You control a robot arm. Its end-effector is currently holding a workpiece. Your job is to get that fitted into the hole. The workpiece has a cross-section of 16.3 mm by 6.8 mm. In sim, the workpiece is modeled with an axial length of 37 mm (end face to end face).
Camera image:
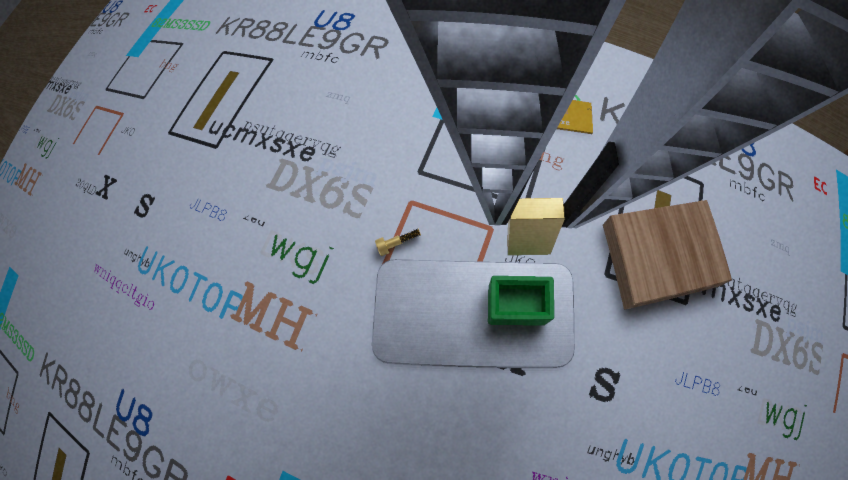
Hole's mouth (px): (522, 297)
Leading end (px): (528, 246)
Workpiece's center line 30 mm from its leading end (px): (535, 216)
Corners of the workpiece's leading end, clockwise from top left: (507, 238), (549, 237), (550, 254), (507, 255)
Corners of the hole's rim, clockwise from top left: (499, 283), (545, 284), (546, 311), (499, 310)
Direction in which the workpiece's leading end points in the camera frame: [0.16, 0.33, 0.93]

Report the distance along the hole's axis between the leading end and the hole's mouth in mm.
Hard to tell from nearly end-on: roughly 40 to 62 mm. A side view would help.
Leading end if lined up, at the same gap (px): (542, 271)
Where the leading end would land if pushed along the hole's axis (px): (512, 278)

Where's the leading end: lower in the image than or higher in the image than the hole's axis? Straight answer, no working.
Higher

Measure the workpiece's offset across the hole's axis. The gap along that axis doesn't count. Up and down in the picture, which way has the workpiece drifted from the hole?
Up

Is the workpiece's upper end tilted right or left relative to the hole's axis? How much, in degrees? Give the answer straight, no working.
Left, 5 degrees

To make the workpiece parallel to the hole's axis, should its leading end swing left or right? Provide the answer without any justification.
Left
